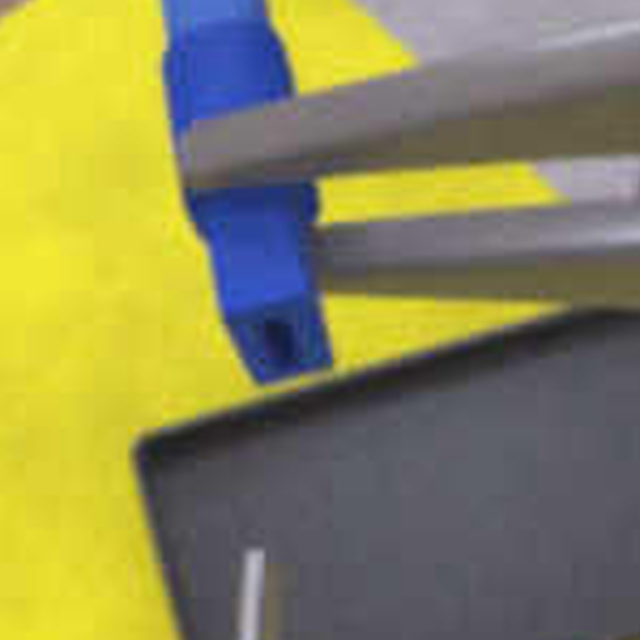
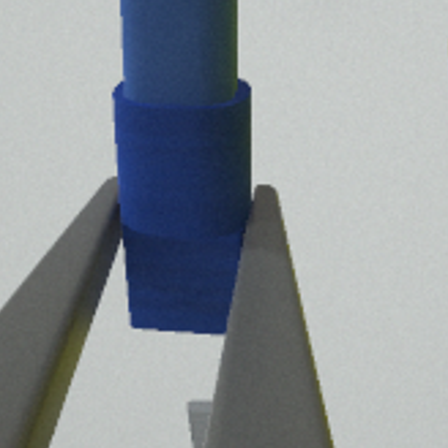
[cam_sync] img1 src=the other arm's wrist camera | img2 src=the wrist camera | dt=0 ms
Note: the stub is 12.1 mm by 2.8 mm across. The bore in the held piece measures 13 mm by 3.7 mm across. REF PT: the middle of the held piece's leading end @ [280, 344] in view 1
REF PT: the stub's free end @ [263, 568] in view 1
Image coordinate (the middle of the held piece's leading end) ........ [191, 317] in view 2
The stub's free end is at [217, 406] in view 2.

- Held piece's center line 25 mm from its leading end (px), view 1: [247, 177]
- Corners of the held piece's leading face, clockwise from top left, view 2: [143, 297], [251, 304], [244, 337], [129, 329]
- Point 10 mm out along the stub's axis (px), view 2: [213, 375]
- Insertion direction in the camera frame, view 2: [-0.01, 0.85, 0.52]
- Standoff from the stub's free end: 27.2 mm
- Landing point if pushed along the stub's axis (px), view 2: [202, 407]
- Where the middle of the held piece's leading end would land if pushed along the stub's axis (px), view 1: [263, 560]

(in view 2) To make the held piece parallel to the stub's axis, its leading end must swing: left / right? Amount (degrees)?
3 degrees right

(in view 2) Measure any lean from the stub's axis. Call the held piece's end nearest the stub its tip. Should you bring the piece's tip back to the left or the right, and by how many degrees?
The right, 3°

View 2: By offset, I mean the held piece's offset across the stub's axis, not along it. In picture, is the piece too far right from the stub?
No

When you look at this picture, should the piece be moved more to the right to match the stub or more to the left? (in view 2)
right

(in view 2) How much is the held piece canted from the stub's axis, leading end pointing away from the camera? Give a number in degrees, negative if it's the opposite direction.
-14
